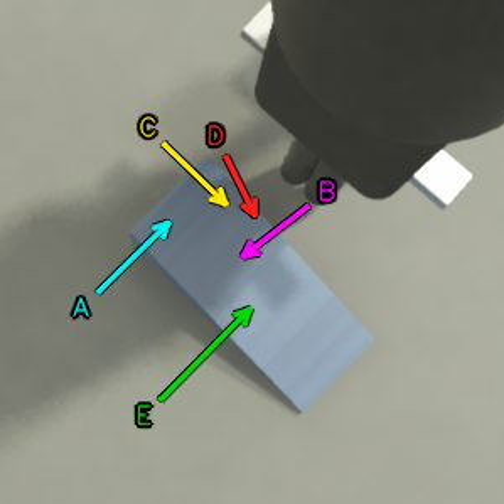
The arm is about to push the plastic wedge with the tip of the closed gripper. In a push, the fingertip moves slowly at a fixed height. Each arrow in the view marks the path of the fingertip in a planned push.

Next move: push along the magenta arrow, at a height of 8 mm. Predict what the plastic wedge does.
It slides along with almost no turn.
